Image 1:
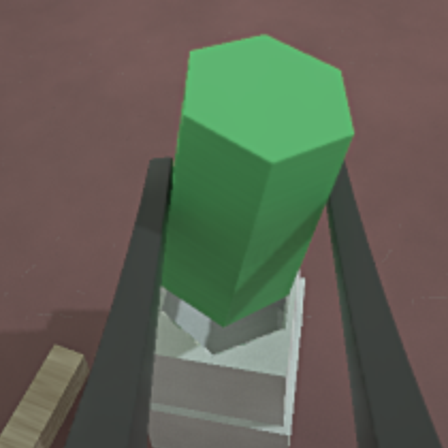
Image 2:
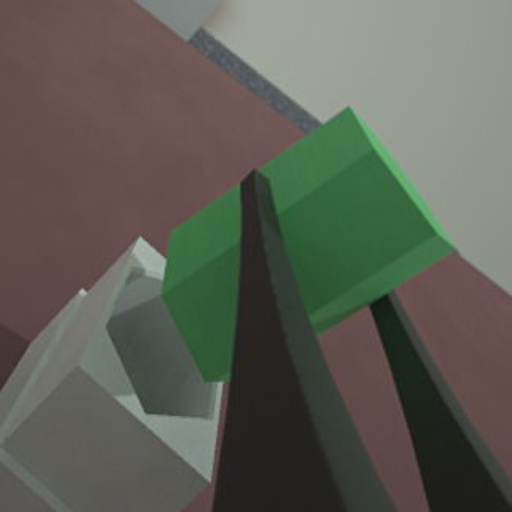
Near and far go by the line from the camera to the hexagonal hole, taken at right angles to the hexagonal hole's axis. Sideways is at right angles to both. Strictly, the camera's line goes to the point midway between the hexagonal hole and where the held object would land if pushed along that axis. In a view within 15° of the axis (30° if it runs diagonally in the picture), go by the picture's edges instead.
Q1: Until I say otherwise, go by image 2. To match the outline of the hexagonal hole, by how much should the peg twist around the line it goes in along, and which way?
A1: Clockwise, 10°.
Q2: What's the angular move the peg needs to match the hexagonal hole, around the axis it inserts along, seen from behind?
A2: 10 degrees clockwise
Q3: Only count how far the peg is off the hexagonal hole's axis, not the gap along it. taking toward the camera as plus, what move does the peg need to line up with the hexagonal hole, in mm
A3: -1.7 mm
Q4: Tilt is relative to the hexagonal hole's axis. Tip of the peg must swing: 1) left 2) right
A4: 2
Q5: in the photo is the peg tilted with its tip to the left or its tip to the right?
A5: left
